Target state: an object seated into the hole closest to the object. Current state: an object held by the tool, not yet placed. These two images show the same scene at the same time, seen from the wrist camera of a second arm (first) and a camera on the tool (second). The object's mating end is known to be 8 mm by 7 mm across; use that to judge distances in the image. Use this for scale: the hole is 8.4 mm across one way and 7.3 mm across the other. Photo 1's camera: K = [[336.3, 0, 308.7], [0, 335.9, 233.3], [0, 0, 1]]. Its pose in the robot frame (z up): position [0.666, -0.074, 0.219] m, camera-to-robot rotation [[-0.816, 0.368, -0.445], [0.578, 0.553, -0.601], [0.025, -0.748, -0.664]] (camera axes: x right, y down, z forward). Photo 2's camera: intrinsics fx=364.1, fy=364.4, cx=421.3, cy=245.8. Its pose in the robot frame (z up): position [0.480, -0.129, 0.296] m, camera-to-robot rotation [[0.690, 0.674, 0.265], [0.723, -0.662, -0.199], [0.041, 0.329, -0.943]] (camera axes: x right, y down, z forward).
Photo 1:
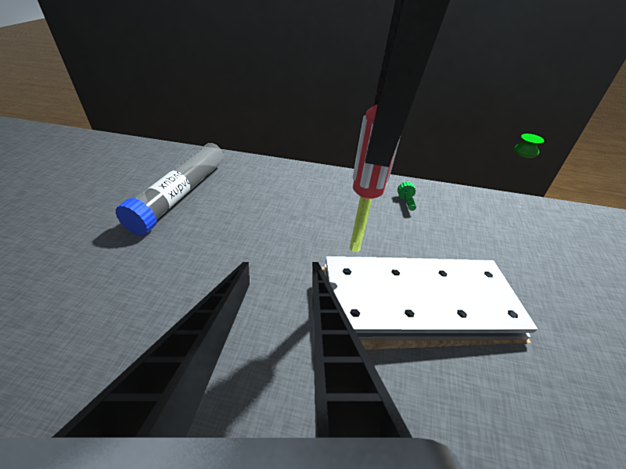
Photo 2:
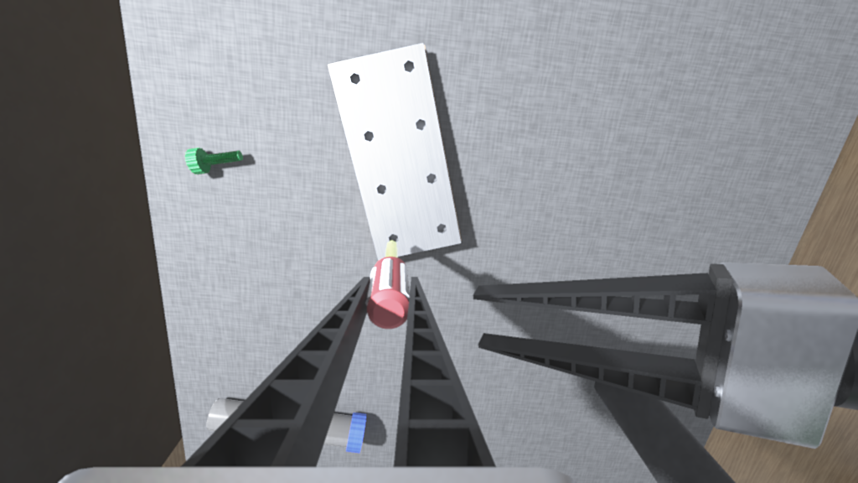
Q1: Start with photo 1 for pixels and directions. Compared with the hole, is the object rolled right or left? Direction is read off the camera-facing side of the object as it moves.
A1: left
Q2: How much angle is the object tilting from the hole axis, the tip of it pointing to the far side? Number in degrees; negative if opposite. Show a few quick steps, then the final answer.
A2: Tip at x=354, y=249
50 mm back along its center line: x=367, y=193
If it were straight, that would be at x=369, y=192
The difference has a component of 1.7 px to the near side
At about 0.86 px/mm, that's 1.7 / 0.86 = 2.0 mm
Its back end leans asin(2.0 / 50) = 2° that way, so its tip points to the far side
So: 2
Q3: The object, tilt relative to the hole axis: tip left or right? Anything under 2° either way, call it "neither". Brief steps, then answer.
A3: Tip at x=354, y=249
50 mm back along its center line: x=367, y=193
If it were straight, that would be at x=369, y=192
The difference has a component of 1.9 px left
At about 1.6 px/mm, that's 1.9 / 1.6 = 1.2 mm
Its back end leans asin(1.2 / 50) = 1° that way, so its tip points right
So: neither
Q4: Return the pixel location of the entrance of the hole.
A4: x=347, y=271
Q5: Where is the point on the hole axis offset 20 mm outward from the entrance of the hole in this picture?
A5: x=351, y=253
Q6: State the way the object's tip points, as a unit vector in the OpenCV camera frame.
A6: [-0.06, 0.73, 0.68]
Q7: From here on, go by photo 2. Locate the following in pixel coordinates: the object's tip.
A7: x=392, y=245
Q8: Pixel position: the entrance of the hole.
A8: x=393, y=238
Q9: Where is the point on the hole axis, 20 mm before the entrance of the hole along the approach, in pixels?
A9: x=392, y=245
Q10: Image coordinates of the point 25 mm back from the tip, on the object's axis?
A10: x=391, y=256
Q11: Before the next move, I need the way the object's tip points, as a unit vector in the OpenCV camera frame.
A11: [-0.06, -0.29, 0.96]
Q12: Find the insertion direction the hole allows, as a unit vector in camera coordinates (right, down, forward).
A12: [-0.03, -0.26, 0.96]
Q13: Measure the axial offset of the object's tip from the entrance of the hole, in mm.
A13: 24.9
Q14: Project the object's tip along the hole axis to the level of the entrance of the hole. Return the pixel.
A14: x=393, y=237
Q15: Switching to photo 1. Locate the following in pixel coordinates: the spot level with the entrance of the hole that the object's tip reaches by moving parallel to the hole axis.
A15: x=348, y=271
